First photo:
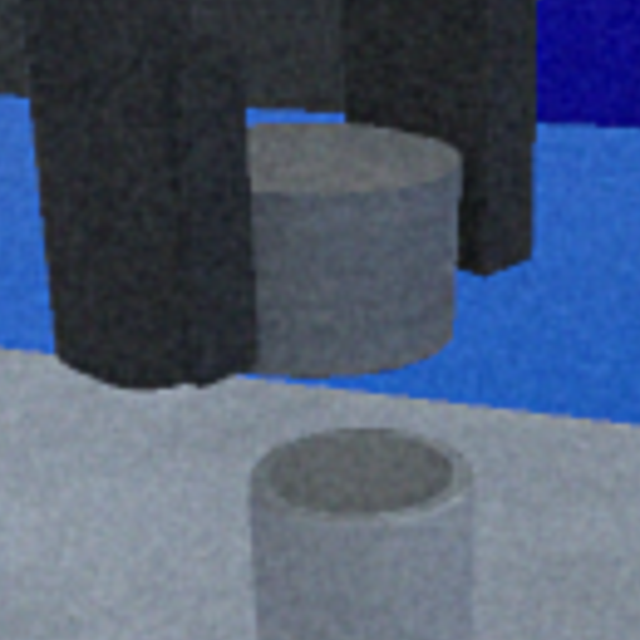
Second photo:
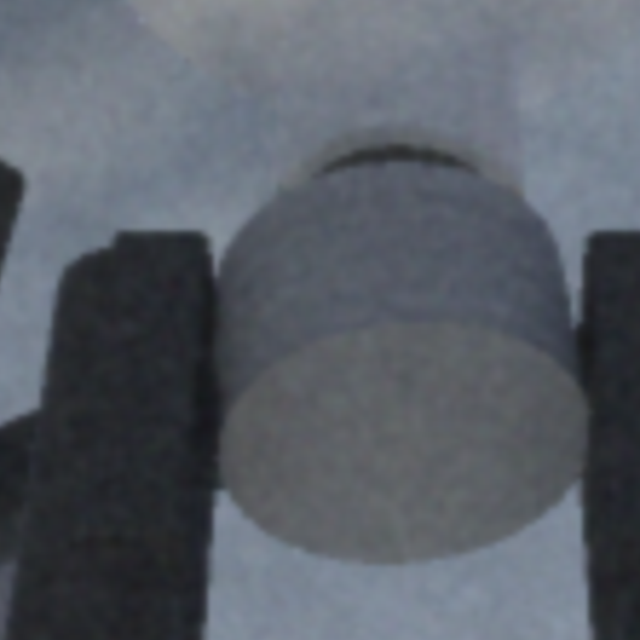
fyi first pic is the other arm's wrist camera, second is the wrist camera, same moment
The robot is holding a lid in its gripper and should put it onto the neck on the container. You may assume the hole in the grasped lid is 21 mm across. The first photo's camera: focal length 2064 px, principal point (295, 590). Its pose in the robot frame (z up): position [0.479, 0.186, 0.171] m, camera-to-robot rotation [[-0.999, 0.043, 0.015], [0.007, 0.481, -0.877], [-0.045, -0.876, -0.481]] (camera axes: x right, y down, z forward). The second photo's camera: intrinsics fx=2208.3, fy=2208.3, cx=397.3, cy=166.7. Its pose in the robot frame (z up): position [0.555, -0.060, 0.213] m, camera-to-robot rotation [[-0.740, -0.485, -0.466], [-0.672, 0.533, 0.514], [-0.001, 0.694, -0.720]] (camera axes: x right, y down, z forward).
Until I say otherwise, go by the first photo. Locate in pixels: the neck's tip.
(360, 472)

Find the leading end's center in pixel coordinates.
(306, 330)

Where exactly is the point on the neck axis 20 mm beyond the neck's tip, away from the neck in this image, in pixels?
(352, 248)

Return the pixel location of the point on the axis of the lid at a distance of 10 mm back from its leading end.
(307, 213)

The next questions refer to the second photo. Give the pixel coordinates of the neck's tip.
(398, 220)

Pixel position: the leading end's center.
(388, 287)

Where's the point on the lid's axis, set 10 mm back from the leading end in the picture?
(400, 395)

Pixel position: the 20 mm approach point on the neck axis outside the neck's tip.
(398, 426)

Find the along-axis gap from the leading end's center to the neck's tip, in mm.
11.7

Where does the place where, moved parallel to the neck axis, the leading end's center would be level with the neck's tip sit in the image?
(389, 171)

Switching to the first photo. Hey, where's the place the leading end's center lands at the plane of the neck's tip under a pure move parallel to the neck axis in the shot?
(312, 458)

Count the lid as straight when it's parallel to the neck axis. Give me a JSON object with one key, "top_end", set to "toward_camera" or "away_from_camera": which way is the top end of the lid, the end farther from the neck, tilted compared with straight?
{"top_end": "away_from_camera"}

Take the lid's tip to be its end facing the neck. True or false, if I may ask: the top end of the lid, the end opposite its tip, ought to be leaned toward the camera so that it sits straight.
True

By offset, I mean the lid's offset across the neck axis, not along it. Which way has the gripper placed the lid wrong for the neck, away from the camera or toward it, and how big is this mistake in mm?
Away from the camera, 3.4 mm.

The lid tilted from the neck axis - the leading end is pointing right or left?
Left
